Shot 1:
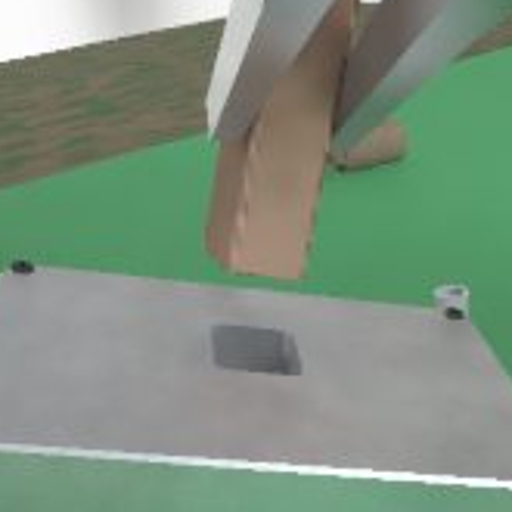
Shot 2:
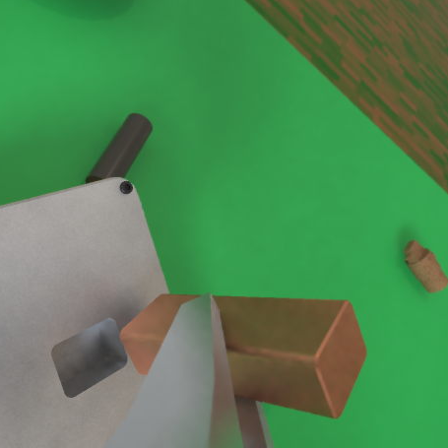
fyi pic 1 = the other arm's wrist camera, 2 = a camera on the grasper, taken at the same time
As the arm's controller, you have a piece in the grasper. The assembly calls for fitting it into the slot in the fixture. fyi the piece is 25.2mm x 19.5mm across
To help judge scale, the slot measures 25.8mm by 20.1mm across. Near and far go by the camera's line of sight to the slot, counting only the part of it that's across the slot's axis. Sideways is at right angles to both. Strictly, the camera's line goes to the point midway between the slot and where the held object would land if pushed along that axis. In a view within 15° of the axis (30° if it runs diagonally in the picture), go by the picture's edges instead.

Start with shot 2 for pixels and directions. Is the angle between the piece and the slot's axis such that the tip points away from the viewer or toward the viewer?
toward
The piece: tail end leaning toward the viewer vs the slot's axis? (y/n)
no
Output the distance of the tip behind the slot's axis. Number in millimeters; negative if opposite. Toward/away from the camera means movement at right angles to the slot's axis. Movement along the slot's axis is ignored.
14.1
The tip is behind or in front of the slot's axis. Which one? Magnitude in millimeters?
behind, 14.1 mm
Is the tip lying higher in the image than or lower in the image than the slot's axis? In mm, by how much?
higher, 12.7 mm
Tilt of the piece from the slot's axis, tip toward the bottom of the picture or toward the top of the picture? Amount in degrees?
down, 2 degrees
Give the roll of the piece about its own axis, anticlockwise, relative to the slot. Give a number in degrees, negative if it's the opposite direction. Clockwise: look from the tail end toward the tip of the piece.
12
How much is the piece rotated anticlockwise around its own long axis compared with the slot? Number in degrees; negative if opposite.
12
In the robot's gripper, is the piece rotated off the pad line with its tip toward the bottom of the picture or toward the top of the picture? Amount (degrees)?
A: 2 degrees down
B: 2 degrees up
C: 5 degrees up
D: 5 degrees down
C
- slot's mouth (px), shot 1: x=255, y=348
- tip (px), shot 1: x=251, y=265
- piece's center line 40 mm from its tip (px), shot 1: x=283, y=95
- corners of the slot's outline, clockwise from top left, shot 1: x=209, y=322, x=291, y=331, x=305, y=376, x=215, y=368
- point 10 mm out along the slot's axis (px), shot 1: x=261, y=308
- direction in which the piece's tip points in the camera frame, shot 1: [-0.20, 0.93, 0.31]
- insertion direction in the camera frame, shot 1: [-0.17, 0.88, 0.45]
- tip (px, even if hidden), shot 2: x=151, y=332
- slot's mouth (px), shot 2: x=91, y=356
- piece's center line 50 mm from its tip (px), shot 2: x=262, y=346
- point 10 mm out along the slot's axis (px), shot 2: x=103, y=360
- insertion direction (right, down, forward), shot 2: [-0.65, 0.13, 0.75]
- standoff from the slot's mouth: 13.5 mm
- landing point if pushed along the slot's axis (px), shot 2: x=133, y=329
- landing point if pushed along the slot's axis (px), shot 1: x=243, y=317
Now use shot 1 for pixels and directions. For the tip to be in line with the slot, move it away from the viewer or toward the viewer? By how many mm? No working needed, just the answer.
toward, 18.6 mm
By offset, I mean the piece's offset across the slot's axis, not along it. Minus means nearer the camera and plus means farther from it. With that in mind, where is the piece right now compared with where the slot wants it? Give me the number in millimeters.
+18.6 mm
